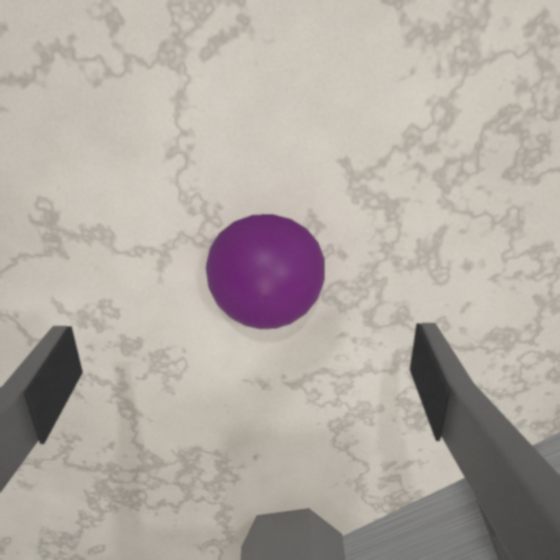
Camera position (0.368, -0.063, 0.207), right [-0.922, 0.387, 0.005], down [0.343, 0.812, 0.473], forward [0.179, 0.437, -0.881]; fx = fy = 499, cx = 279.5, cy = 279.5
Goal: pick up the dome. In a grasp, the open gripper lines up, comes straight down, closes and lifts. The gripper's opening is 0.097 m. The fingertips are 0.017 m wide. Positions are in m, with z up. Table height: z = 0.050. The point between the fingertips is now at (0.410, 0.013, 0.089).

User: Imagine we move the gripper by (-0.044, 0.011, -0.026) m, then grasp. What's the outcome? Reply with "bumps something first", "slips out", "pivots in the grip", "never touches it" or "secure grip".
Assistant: bumps something first
